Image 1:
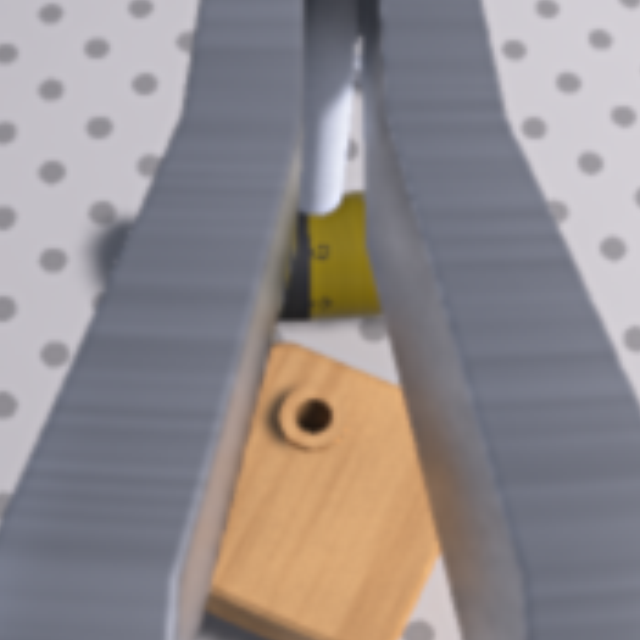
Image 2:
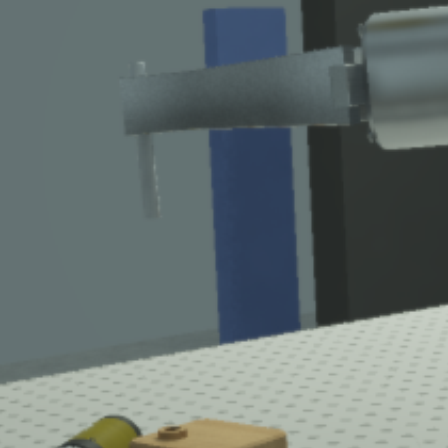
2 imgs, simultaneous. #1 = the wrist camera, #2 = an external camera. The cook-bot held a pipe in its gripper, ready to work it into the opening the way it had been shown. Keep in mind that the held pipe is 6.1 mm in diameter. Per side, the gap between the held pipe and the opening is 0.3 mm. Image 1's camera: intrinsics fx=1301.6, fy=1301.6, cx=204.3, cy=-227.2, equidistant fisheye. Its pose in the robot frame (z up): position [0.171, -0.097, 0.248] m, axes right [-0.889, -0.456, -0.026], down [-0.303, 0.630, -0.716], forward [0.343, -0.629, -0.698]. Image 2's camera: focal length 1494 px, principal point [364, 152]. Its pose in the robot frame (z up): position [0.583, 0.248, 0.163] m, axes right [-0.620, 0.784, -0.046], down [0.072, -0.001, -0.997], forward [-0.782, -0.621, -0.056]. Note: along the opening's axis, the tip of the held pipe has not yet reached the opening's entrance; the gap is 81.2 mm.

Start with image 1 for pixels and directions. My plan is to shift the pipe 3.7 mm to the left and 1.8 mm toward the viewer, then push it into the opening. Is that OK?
Not yet. That move goes the wrong way. Tilt the pipe's top 3° toward the viewer, pivoting on its bottom. Shift the pipe 3.7 mm to the right and 1.8 mm toward the viewer. Then slide it straight in.
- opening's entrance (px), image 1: [313, 416]
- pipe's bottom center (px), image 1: [315, 192]
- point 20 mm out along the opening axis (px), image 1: [319, 379]
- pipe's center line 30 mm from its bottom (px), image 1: [327, 40]
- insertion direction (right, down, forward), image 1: [0.03, 0.72, 0.70]
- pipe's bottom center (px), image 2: [152, 218]
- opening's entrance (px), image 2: [172, 428]
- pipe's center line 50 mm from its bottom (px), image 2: [138, 85]
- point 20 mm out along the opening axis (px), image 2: [170, 376]
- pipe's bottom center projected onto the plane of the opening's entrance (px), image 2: [164, 430]
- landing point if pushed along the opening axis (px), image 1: [293, 404]
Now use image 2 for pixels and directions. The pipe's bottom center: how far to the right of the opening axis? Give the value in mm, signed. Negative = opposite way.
-3.4
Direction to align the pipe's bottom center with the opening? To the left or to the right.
right
